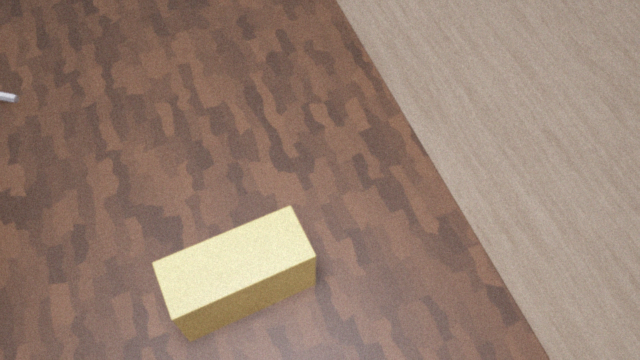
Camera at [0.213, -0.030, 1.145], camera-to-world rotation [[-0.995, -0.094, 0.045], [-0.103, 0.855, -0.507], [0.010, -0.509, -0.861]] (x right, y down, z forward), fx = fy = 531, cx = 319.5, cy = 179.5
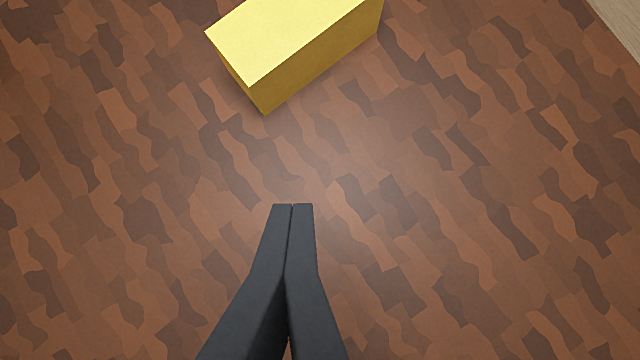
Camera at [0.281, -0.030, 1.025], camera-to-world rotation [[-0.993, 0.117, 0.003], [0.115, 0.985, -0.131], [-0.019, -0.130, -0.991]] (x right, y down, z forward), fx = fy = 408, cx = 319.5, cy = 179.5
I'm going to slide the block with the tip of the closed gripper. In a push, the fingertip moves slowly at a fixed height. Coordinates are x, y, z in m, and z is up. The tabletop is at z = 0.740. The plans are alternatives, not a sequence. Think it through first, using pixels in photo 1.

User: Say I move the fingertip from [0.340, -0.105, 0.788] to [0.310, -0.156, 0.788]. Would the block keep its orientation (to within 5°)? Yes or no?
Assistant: Center of mass: [239, 274]
Path: [136, 339] to [197, 271]
Looking along the push, its line passes 0.019 m left of the center of mass.
Pushing on the left turns it clockwise.
Answer: No

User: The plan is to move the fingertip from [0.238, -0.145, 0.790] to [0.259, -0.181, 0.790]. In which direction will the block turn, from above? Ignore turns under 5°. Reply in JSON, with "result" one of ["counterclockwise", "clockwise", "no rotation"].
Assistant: Center of mass: [239, 274]
Path: [297, 296] to [273, 245]
Looking along the push, its line passes 0.029 m right of the center of mass.
Pushing on the right turns it counterclockwise.
Answer: {"result": "counterclockwise"}
